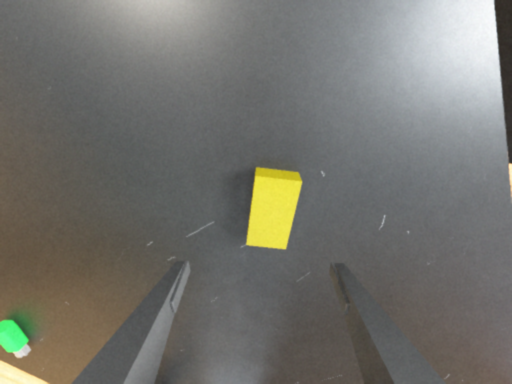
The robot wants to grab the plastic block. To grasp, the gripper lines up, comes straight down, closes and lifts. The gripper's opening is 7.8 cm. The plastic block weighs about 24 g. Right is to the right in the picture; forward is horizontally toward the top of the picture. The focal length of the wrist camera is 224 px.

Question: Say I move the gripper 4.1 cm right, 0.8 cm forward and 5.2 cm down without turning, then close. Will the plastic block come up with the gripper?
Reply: No

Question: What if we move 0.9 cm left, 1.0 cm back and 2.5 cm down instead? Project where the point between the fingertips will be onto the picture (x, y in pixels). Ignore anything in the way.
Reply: [246, 247]

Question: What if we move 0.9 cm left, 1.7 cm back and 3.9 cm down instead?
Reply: [246, 242]

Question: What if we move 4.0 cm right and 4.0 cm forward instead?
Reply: [344, 205]

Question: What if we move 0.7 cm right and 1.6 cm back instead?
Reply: [270, 286]

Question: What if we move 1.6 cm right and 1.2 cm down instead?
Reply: [285, 251]

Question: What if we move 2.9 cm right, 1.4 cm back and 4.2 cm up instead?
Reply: [327, 368]

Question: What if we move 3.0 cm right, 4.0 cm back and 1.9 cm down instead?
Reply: [301, 286]
